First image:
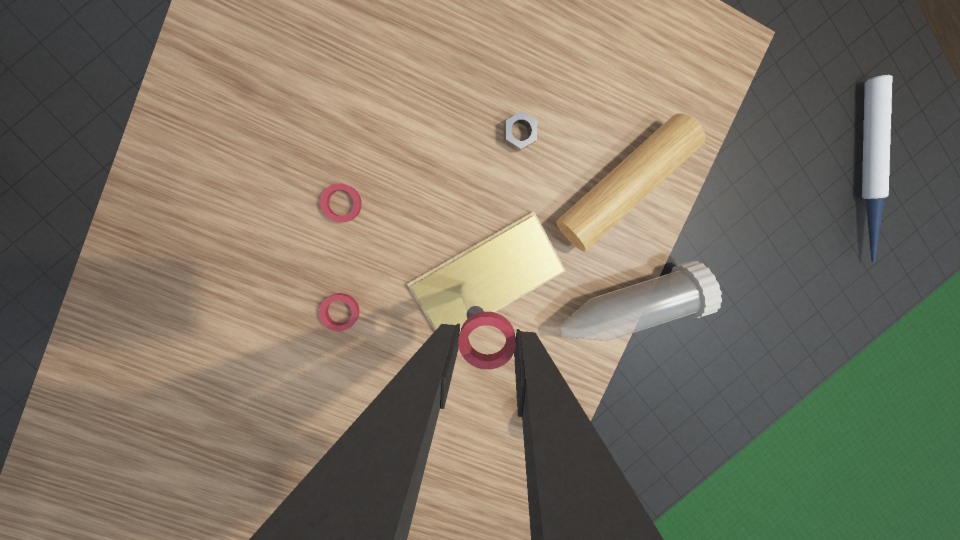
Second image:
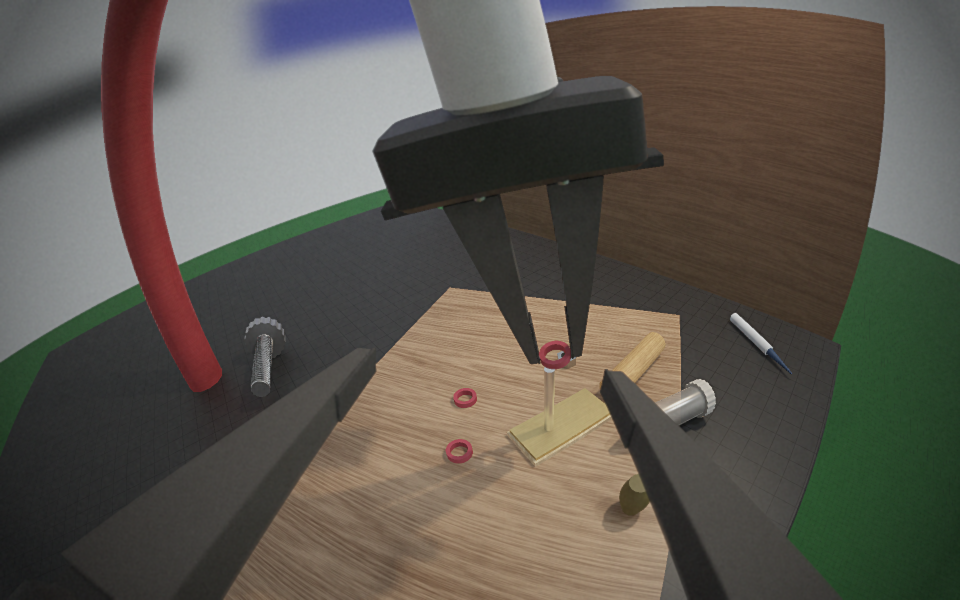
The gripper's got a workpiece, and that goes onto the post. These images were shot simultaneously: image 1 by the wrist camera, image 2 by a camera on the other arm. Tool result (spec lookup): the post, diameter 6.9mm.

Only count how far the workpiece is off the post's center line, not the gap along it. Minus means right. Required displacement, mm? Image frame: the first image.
1 mm
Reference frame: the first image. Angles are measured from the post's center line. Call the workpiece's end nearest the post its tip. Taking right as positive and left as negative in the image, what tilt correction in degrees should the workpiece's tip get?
-11°
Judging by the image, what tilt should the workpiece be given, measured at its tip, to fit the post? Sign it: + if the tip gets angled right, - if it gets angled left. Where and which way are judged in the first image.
-11°
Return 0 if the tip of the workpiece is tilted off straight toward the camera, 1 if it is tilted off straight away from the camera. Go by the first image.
0
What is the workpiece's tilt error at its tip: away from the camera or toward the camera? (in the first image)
The tip is off by 5° toward the camera.
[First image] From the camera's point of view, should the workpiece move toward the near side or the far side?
Toward the near side.
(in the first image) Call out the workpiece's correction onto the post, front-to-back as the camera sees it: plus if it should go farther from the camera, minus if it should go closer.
-6 mm
